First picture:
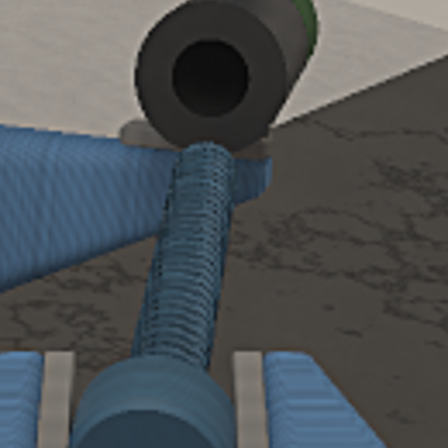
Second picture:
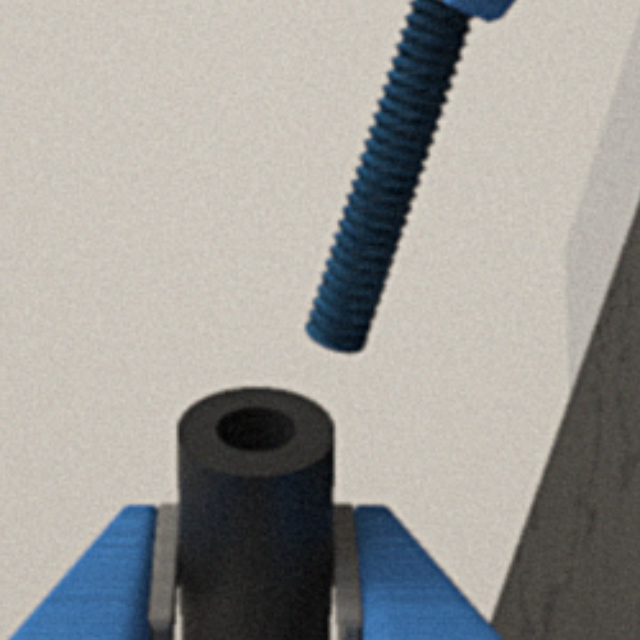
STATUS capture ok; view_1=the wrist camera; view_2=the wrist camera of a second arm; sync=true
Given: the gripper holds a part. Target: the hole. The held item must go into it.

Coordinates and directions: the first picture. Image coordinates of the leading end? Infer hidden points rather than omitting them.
[205, 171]
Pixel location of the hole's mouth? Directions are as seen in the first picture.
[210, 78]
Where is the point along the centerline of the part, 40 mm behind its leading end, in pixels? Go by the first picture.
[154, 439]
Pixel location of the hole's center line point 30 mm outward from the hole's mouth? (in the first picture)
[163, 128]
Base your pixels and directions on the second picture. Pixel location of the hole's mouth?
[255, 428]
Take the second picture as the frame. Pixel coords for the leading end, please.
[334, 338]
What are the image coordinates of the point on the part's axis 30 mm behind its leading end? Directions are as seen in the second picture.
[436, 28]
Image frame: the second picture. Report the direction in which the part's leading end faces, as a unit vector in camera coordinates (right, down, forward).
[-0.28, 0.93, 0.24]
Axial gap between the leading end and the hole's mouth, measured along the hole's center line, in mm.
8.6 mm
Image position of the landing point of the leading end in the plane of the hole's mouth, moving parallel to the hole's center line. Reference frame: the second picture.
[332, 421]
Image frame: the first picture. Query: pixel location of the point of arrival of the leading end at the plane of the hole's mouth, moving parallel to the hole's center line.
[217, 154]
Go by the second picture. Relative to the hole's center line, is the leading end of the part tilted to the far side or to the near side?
near side
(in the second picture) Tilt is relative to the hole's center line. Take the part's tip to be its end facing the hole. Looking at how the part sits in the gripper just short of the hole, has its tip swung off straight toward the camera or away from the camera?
Its tip has swung 4° toward the camera.
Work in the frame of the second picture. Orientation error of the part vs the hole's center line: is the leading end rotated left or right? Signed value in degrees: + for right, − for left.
-16
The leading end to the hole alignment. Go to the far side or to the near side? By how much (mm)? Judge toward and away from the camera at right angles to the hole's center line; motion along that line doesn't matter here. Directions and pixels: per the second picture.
near side, 1.4 mm
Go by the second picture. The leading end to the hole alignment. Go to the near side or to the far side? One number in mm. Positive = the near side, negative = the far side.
1.4
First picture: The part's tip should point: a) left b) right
b
